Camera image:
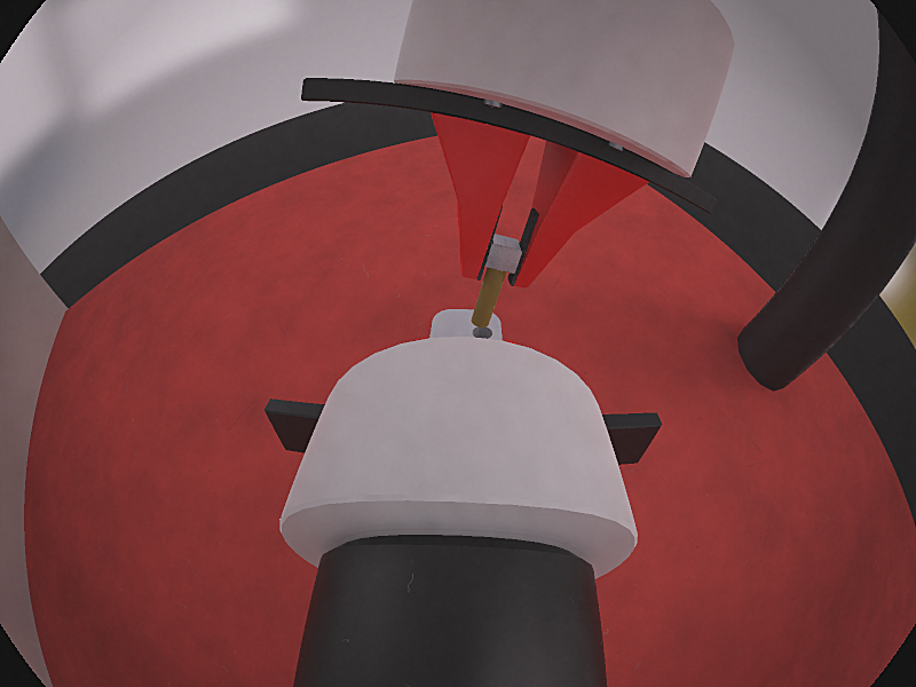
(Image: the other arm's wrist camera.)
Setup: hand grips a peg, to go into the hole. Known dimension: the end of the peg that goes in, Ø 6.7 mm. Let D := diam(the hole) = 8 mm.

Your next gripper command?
Tilt the peg's back end 12 degrees left and 2 degrees towards the camera, pivoting on its tip. Move the peg 1.2 mm right and 3.5 mm away from the camera. Then slide it straight in.
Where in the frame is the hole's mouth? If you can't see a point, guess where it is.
(482, 332)
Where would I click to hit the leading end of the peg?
(479, 321)
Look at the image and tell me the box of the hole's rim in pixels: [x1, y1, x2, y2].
[472, 326, 492, 339]
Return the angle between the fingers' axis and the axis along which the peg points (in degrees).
0 degrees
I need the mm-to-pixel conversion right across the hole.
2.6
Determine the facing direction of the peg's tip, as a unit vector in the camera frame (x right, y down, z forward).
[-0.22, 0.74, 0.63]
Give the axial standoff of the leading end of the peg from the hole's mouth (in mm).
7.9 mm
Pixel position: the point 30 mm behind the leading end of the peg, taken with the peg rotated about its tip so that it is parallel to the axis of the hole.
(484, 246)
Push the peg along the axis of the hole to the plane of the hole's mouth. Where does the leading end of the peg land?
(478, 338)
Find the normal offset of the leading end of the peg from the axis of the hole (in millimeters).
3.7 mm
